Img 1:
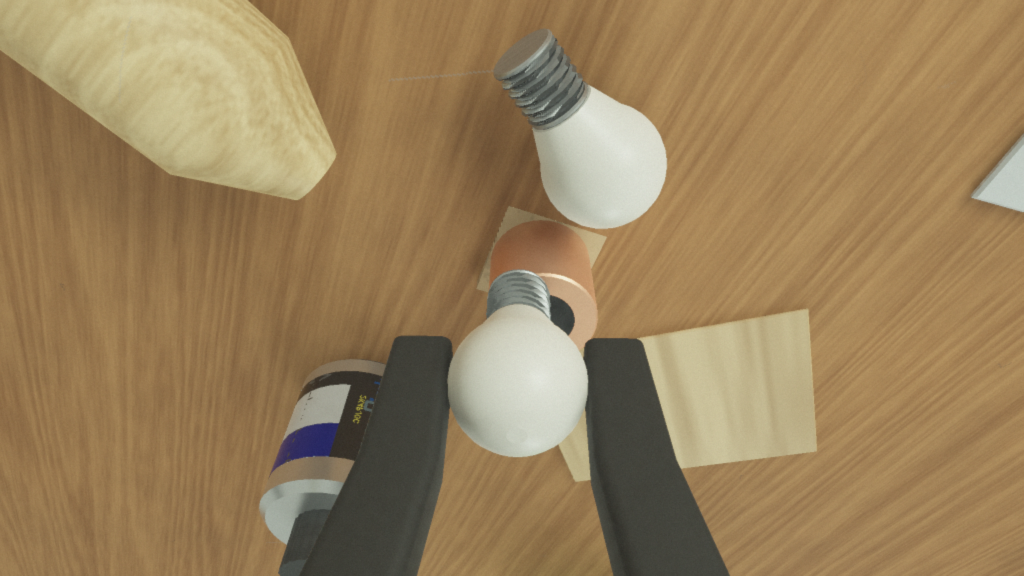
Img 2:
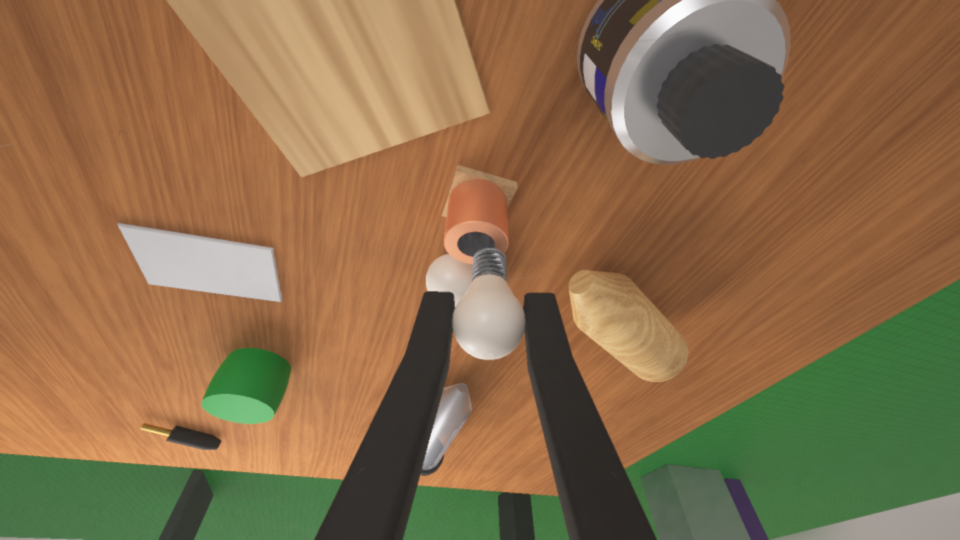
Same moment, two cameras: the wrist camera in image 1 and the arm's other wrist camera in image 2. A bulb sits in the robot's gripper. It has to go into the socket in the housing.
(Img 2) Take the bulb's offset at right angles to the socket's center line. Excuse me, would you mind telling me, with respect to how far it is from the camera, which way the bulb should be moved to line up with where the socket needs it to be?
Nearer the camera
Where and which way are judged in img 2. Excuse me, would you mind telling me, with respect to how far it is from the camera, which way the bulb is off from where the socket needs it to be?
Too far from the camera
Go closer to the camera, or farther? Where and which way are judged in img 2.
Closer.
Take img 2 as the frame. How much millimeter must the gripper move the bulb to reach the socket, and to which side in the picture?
4.8 mm to the left
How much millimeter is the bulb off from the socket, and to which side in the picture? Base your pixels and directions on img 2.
4.8 mm to the right
